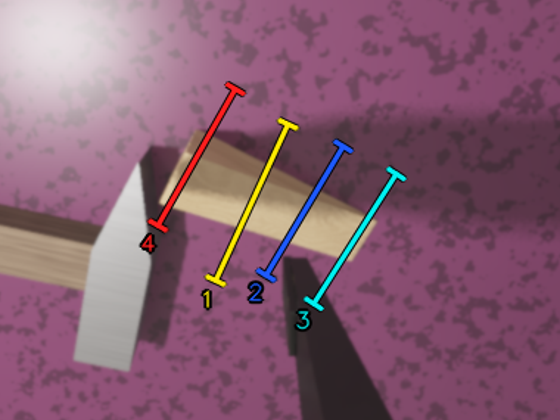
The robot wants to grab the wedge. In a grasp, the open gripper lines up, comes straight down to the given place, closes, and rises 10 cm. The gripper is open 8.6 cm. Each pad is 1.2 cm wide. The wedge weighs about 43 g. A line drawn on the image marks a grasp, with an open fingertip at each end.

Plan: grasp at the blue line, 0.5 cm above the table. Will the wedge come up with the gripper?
Yes.
